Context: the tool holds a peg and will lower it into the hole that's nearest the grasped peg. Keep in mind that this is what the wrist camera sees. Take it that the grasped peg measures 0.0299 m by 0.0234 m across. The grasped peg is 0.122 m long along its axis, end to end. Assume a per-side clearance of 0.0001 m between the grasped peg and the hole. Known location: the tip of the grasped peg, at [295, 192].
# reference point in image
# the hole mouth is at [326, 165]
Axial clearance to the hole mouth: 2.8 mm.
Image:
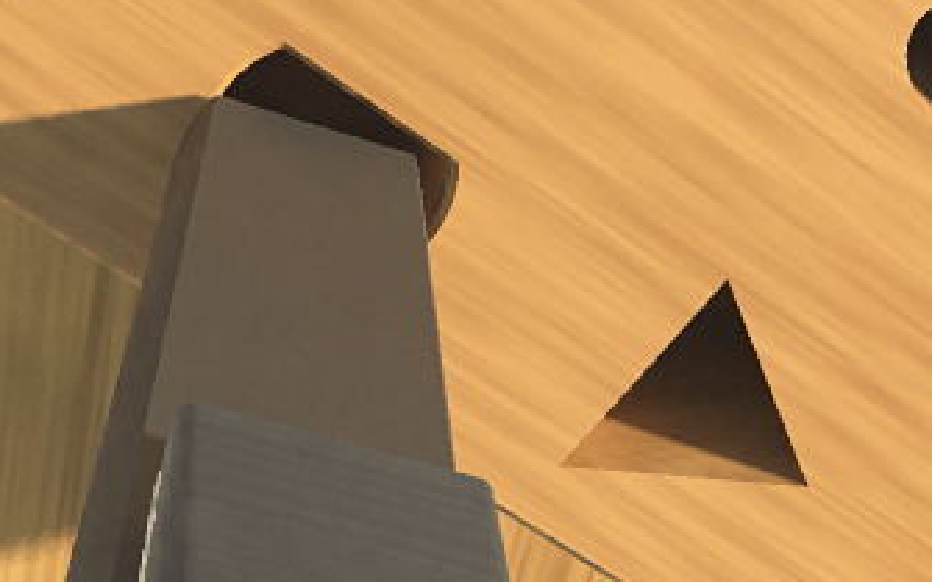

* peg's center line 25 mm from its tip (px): [291, 261]
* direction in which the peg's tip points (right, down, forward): [0.00, -0.48, 0.88]
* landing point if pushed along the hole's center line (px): [296, 183]

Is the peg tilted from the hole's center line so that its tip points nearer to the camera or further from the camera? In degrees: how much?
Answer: further, 7°

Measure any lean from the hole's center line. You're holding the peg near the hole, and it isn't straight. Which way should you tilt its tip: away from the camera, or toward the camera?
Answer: toward

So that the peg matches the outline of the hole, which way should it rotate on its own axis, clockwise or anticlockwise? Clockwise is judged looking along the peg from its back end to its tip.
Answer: clockwise

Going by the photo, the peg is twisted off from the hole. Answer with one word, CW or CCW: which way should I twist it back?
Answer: CW

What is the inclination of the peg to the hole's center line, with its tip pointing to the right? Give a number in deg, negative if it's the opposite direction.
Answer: -1

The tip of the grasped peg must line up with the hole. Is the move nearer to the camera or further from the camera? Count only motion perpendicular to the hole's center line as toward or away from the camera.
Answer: nearer

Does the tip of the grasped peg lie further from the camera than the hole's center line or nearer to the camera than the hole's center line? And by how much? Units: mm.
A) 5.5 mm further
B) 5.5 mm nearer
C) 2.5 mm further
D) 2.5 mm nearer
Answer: C
